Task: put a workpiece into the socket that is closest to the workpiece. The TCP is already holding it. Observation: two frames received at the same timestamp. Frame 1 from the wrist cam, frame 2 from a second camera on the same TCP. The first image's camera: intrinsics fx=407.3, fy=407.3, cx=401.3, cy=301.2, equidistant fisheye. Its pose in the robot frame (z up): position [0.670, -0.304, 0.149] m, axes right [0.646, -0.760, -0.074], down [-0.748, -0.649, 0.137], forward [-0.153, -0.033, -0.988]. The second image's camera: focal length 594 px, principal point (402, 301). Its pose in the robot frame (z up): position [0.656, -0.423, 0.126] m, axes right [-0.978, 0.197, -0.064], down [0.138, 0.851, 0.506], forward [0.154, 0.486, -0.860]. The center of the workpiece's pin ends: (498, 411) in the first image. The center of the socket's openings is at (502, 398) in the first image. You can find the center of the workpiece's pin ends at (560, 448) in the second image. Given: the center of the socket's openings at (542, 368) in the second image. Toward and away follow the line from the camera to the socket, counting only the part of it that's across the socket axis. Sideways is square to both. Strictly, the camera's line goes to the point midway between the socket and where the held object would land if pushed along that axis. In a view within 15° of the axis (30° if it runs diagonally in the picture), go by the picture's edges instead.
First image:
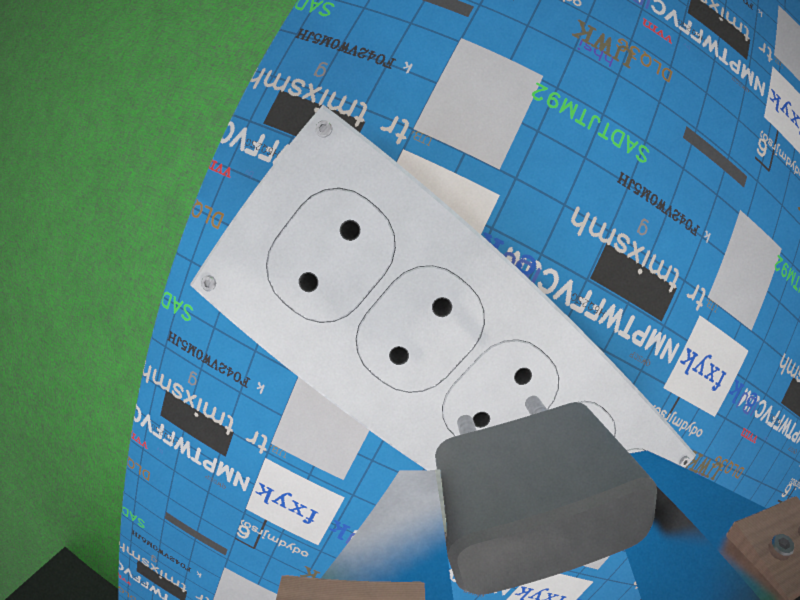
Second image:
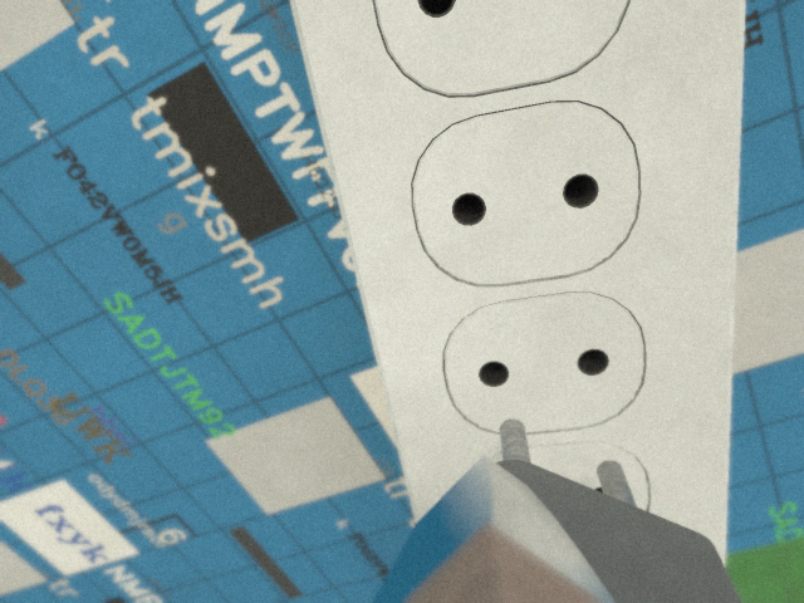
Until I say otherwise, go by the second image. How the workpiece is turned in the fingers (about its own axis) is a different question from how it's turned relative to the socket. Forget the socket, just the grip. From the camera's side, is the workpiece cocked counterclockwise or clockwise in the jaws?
counterclockwise
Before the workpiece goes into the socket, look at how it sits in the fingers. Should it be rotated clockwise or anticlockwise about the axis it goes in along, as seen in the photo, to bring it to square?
It should be rotated clockwise.
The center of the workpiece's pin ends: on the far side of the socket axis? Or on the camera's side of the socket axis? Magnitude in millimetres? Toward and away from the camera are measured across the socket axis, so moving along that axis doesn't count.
6 mm to the far side
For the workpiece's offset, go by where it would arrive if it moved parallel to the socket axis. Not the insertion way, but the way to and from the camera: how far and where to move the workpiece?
6 mm closer to the camera
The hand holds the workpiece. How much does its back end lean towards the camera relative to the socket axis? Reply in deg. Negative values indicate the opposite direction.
0
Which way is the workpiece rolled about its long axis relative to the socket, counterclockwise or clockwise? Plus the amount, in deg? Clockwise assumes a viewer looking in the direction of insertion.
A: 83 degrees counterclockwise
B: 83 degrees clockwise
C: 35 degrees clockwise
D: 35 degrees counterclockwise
C
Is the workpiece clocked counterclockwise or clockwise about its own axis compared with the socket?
clockwise
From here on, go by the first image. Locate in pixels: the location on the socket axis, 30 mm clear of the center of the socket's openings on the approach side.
(529, 449)
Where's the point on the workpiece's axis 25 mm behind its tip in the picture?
(523, 463)
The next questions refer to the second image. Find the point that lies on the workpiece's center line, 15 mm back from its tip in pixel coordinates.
(576, 511)
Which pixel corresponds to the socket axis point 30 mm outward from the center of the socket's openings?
(569, 473)
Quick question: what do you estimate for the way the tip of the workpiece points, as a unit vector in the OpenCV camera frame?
[0.08, -0.42, 0.90]
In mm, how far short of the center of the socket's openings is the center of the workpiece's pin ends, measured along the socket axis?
16 mm
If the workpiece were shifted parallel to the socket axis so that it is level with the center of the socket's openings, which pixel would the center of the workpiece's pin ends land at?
(547, 395)
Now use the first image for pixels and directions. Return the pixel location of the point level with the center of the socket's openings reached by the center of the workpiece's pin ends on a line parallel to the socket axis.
(487, 387)
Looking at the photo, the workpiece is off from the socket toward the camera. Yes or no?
Yes
